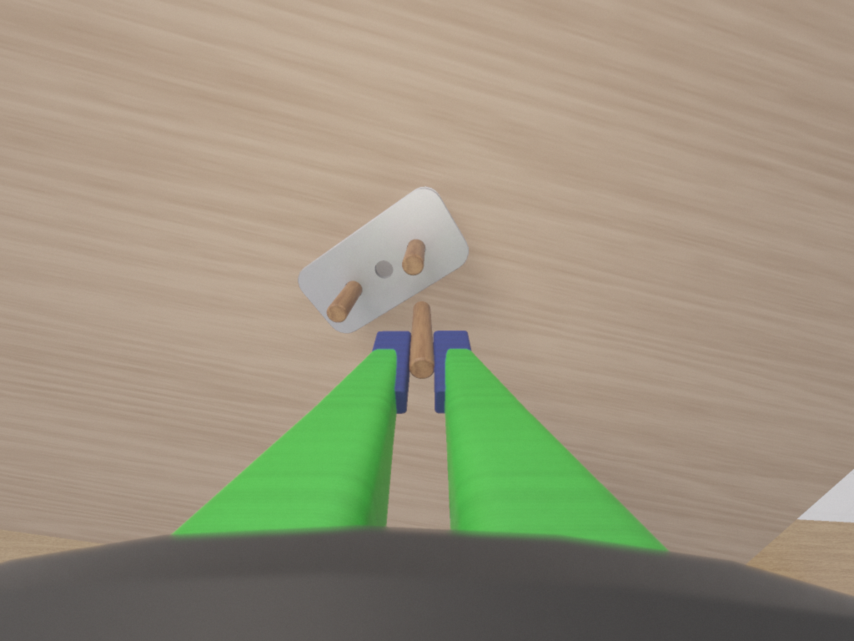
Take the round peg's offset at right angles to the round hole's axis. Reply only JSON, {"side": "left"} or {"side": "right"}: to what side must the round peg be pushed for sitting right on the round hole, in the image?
{"side": "left"}

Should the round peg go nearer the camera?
Yes

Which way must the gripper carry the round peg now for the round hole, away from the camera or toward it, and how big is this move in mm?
Toward the camera, 8.7 mm.

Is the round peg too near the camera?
No
